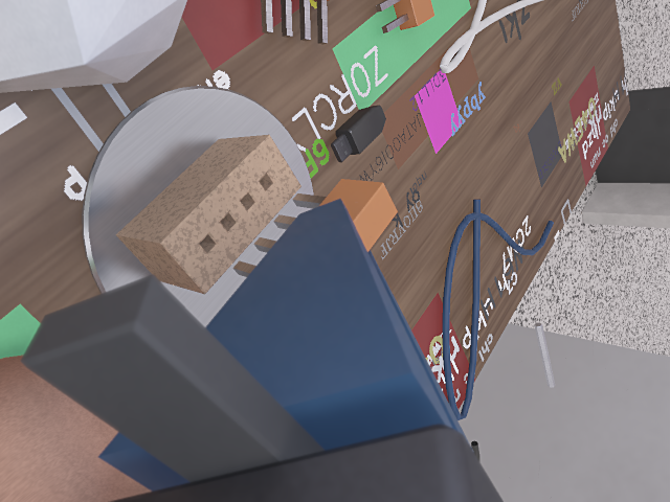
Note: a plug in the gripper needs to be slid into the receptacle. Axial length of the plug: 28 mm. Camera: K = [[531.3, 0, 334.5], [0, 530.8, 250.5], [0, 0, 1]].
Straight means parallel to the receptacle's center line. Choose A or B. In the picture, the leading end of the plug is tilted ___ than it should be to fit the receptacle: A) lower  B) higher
B
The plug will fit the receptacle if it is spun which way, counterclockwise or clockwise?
clockwise
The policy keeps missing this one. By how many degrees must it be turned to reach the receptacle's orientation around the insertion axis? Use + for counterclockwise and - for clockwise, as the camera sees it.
-2.0°
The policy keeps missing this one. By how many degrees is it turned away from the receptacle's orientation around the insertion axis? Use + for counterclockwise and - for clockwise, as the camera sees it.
2.0°
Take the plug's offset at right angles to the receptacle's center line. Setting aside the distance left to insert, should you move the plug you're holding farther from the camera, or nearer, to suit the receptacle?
Nearer
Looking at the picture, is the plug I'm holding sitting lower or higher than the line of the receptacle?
lower
